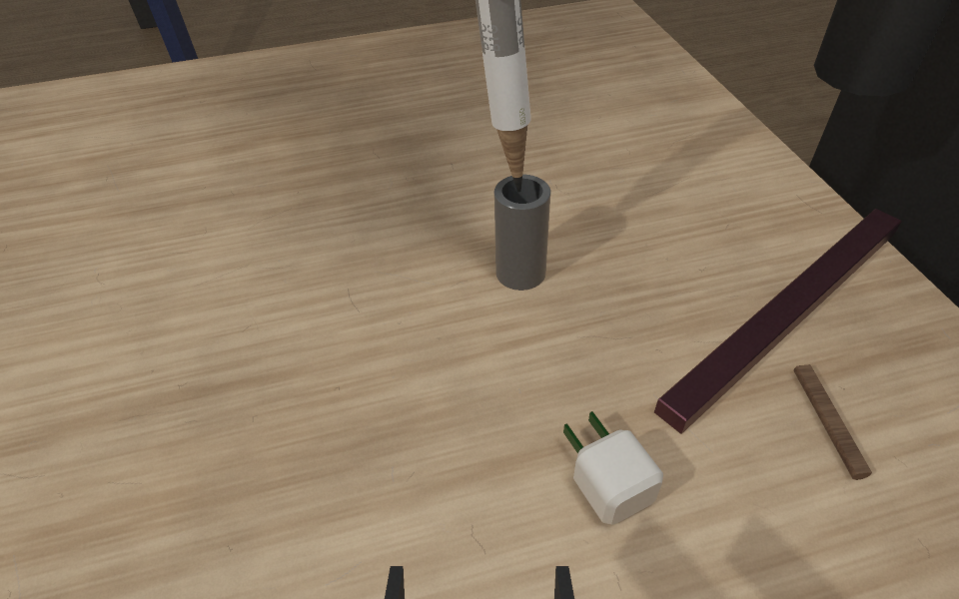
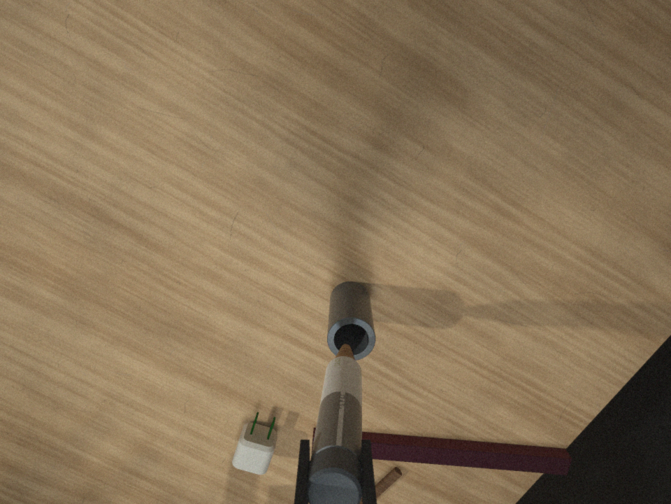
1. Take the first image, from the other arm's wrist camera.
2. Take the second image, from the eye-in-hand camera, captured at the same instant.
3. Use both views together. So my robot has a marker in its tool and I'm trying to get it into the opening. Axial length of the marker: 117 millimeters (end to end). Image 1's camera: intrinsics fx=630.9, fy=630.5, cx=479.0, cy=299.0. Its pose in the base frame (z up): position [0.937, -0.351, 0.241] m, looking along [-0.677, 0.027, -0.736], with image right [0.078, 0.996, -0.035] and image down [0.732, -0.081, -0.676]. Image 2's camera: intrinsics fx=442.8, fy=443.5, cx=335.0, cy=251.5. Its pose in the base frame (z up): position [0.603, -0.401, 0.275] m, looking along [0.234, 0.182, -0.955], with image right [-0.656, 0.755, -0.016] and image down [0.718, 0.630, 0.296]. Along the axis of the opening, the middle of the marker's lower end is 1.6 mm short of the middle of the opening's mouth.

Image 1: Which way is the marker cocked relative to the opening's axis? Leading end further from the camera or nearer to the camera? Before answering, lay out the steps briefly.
Leading end at (519, 190)
50 mm back along its center line: (508, 95)
If it were straight, that would be at (520, 96)
The difference has a component of 2.1 px further from the camera
At about 1.22 px/mm, that's 2.1 / 1.22 = 1.7 mm
Its back end leans asin(1.7 / 50) = 2° that way, so its leading end points nearer to the camera
=> nearer
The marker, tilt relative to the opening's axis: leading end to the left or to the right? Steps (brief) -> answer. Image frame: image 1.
Leading end at (519, 190)
50 mm back along its center line: (508, 95)
If it were straight, that would be at (520, 96)
The difference has a component of 12.0 px to the left
At about 2.35 px/mm, that's 12.0 / 2.35 = 5.1 mm
Its back end leans asin(5.1 / 50) = 6° that way, so its leading end points to the right
=> right
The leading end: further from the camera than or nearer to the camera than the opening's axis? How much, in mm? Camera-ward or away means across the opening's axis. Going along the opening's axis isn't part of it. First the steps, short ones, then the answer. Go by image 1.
Image 1: leading end at (519, 190), opening at (522, 190)
Image 2: leading end at (346, 341), opening at (351, 339)
Let g be the gap along the axis, d the offset away from image 1's camera, and s the offset to the right in image 1
s ≈ -1.6 mm
In image 1 it looks -0.1 mm out along the axis: 0.79 g + 0.61 d = -0.1
In image 2 it looks 1.0 mm out along the axis: 0.48 g - 0.55 d + 0.68 s = 1.0
Solving: g = 1.7 mm, d = -2.3 mm
=> 2.3 mm nearer
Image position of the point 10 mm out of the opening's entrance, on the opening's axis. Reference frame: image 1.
(522, 173)
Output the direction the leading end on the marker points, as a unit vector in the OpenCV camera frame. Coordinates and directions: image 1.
[0.13, 0.70, 0.70]
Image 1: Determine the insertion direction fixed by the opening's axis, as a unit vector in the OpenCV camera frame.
[0.04, 0.68, 0.74]
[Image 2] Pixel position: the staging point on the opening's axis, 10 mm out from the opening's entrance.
(351, 348)
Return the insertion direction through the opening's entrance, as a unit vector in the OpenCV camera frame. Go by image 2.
[0.02, -0.30, 0.95]
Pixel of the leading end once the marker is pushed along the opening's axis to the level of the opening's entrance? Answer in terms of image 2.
(346, 340)
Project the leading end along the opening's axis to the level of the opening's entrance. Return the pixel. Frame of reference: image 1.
(519, 193)
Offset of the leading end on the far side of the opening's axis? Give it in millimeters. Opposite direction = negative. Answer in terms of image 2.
0.3
